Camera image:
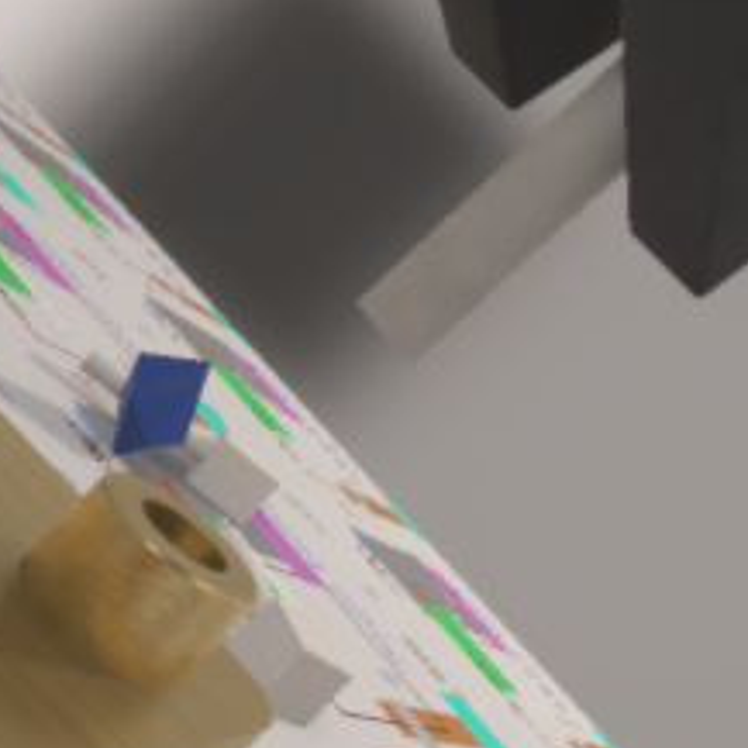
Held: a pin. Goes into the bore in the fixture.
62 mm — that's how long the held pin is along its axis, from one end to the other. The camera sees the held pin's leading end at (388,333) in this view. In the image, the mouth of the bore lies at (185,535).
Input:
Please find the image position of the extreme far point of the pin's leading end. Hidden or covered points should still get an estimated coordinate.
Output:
(391,331)
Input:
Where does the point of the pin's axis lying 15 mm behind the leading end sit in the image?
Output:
(512,218)
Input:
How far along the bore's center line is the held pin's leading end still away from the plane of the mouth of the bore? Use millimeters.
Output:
27 mm
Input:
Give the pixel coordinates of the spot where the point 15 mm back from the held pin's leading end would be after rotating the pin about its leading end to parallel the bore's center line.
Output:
(506,212)
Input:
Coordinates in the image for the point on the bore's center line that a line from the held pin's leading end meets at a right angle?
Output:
(387,326)
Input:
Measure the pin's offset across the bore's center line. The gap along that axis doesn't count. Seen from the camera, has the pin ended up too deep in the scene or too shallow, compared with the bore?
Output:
Too shallow
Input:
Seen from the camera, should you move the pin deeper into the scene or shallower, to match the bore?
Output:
Deeper
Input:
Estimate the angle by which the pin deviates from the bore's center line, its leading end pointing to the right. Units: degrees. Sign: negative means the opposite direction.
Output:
-3
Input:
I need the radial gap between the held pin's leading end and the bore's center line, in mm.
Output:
7
